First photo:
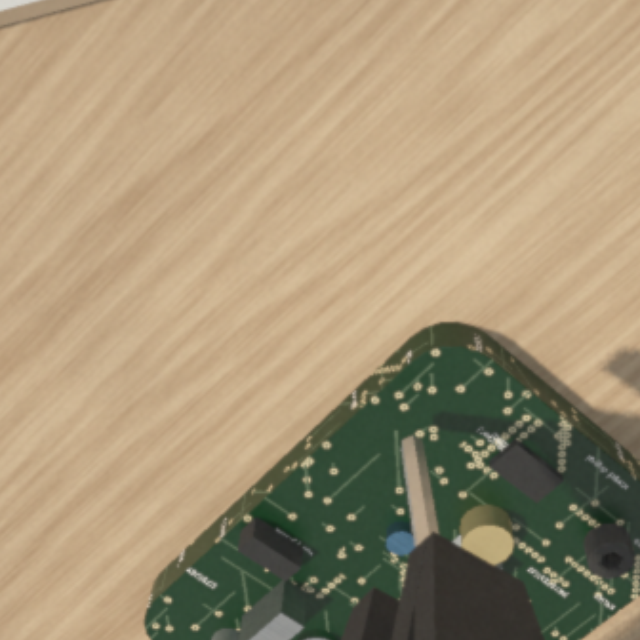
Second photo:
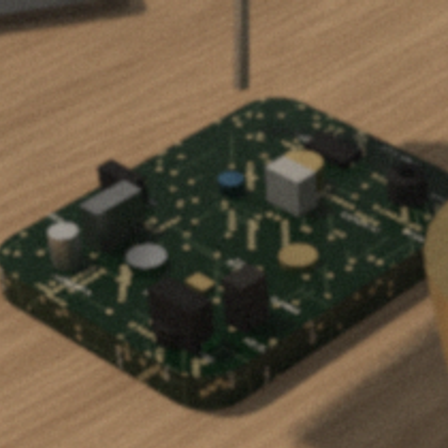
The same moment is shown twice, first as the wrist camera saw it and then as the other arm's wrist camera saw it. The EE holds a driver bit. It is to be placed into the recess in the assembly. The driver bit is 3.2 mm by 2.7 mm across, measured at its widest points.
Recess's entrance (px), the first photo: (611, 562)
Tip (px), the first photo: (411, 444)
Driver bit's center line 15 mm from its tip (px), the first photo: (421, 506)
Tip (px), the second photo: (241, 87)
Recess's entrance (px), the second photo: (407, 172)
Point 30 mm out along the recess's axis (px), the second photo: (408, 8)
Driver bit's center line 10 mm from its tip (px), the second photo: (241, 33)
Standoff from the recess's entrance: 3.1 mm
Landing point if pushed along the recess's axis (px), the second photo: (242, 103)
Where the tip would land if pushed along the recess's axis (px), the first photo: (411, 431)
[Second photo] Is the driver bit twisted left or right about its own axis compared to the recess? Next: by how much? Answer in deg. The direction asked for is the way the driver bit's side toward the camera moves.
Can't tell exactly from this view: probably between 2.0° left and 27.0° right. A closer look or another angle would help.
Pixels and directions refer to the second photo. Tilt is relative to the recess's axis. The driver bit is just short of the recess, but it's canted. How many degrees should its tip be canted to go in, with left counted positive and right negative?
-4.0°
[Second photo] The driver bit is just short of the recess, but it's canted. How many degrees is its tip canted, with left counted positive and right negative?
+4.0°
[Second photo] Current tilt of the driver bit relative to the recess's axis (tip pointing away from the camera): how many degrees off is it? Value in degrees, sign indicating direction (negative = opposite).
-4.5
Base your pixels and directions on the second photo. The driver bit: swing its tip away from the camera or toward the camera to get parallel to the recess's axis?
Away
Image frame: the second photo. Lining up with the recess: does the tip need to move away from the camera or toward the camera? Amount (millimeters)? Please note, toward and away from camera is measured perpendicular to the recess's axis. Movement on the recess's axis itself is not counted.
Toward, 24.8 mm
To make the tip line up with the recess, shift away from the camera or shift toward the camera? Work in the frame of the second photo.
Toward
